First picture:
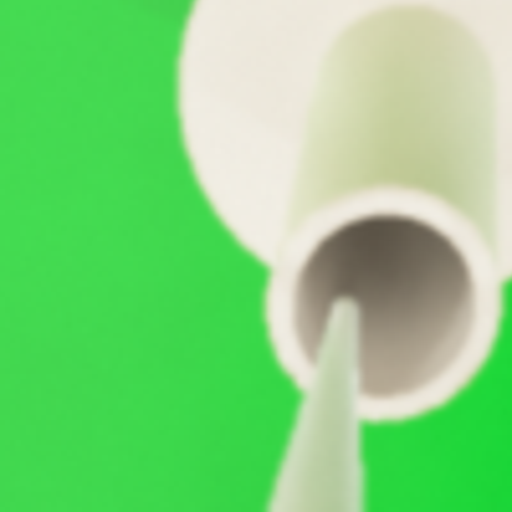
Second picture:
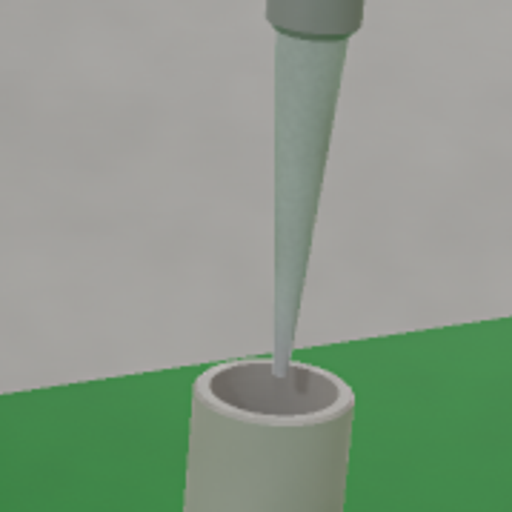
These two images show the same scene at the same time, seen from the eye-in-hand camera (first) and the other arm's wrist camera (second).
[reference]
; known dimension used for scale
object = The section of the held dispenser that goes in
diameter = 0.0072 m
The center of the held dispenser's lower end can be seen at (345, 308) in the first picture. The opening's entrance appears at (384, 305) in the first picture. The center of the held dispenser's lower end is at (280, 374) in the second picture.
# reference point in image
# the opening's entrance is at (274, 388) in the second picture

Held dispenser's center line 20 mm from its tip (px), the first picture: (321, 473)
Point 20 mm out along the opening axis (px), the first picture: (368, 468)
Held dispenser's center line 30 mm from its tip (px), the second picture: (306, 91)
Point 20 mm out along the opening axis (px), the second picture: (291, 201)
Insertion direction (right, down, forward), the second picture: [-0.13, 0.93, 0.33]
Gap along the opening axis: 0 mm
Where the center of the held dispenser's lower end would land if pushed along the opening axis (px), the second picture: (280, 378)
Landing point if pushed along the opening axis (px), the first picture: (345, 305)
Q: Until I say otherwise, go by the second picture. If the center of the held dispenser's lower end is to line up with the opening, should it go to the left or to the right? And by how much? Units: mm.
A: 0 mm
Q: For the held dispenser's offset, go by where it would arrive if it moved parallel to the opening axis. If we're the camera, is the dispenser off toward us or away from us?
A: away from us
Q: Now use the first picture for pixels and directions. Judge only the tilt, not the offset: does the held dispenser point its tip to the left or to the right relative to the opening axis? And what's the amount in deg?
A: 0°
